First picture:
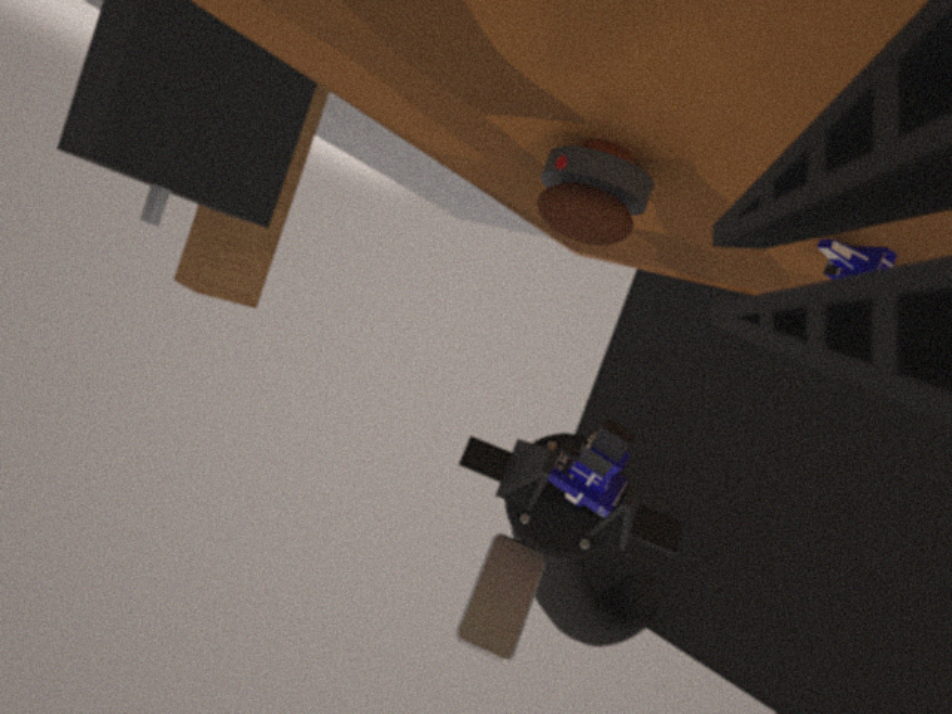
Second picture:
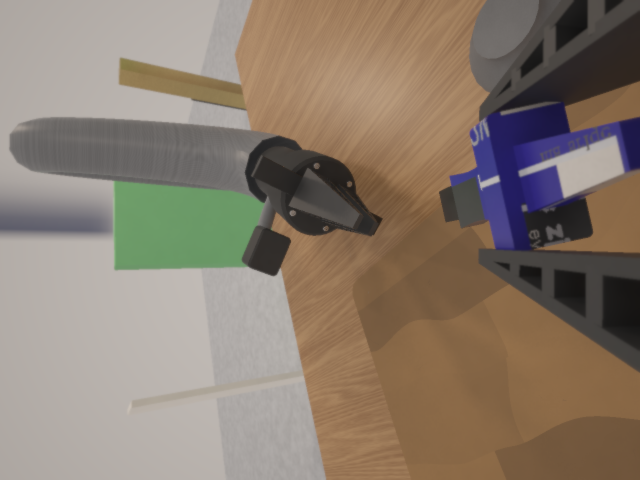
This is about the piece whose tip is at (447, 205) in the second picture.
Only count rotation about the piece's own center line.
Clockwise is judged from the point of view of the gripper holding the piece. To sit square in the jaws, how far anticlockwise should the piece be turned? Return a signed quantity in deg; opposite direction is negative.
-12
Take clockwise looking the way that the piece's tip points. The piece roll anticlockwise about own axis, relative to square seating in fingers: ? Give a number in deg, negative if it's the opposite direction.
+12
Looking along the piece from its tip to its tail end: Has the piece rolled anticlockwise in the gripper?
No
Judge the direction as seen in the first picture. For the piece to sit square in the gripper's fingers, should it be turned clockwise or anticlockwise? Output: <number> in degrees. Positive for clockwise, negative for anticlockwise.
-12
